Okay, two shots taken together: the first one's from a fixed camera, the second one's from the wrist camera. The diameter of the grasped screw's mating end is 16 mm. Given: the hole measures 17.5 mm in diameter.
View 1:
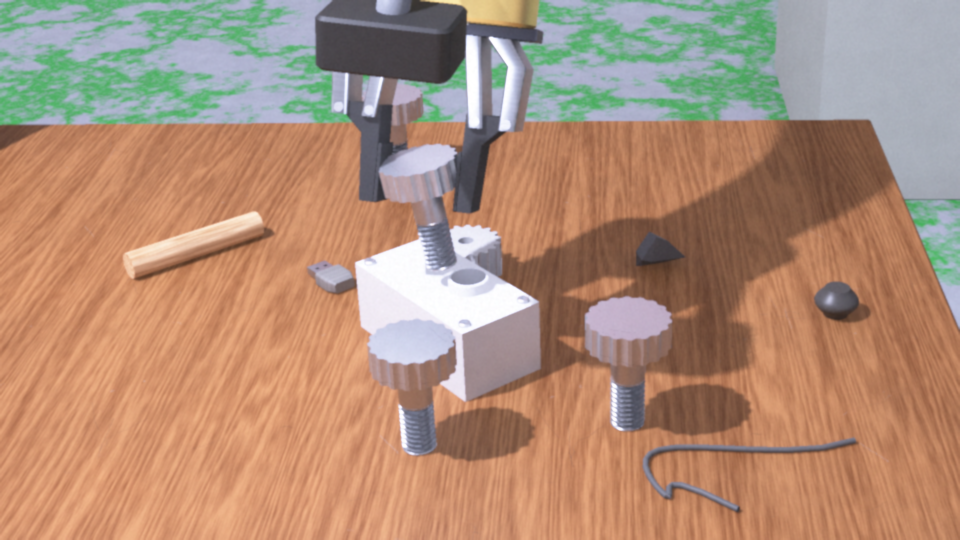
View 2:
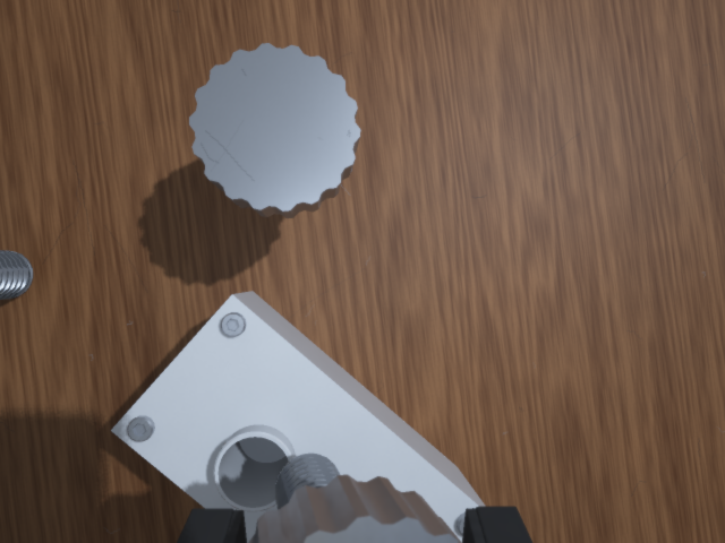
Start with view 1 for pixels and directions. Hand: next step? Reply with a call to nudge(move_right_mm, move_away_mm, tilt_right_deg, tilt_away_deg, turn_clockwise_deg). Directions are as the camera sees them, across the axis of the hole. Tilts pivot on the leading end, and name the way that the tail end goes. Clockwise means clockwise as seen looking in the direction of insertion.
nudge(12.6, -4.7, 9, -3, 0)
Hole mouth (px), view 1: (468, 276)
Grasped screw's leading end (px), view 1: (441, 264)
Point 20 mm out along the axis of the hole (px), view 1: (466, 240)
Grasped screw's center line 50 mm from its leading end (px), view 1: (419, 171)
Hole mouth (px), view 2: (254, 472)
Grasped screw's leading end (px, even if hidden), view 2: (307, 484)
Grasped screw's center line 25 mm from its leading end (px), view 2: (325, 540)
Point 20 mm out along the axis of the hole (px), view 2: (240, 510)
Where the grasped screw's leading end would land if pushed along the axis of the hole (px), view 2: (308, 476)
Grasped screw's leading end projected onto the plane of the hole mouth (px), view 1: (442, 273)
